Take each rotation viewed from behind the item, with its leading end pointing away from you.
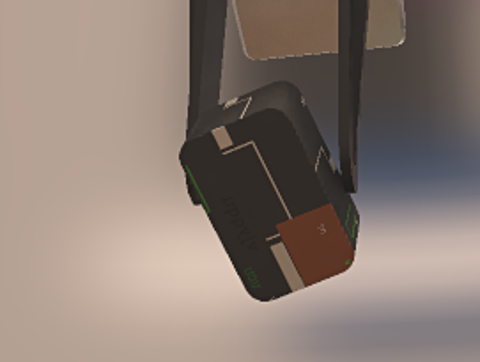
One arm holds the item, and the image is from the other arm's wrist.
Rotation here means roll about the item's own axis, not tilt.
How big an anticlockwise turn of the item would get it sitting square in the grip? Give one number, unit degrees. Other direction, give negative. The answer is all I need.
18.6

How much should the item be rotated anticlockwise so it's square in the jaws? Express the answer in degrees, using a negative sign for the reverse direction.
18.6
